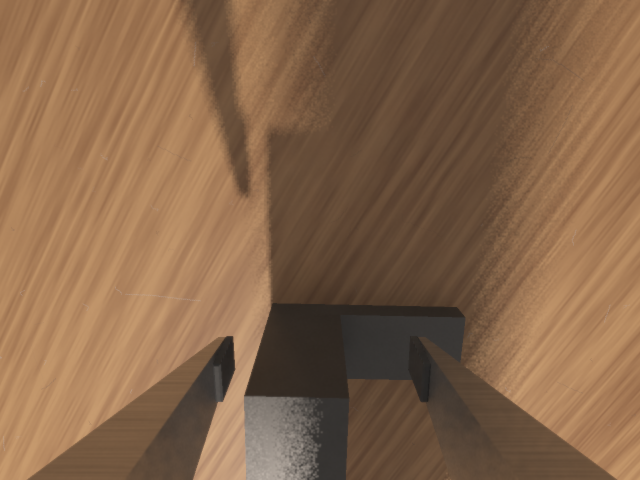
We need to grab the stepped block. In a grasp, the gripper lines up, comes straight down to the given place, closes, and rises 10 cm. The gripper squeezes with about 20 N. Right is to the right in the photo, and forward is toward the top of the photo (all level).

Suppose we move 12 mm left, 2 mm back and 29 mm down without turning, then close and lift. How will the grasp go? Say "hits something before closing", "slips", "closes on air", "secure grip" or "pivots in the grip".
secure grip

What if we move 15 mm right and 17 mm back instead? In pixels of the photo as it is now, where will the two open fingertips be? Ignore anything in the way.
(287, 402) and (456, 402)

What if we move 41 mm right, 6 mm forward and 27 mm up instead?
(393, 390) and (622, 390)

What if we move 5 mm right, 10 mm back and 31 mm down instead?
(267, 335) and (403, 335)

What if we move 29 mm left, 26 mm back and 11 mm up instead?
(126, 456) and (307, 456)

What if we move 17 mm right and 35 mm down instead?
(299, 304) and (433, 304)

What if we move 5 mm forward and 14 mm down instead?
(243, 318) and (400, 318)

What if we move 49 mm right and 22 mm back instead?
(400, 417) and (567, 417)
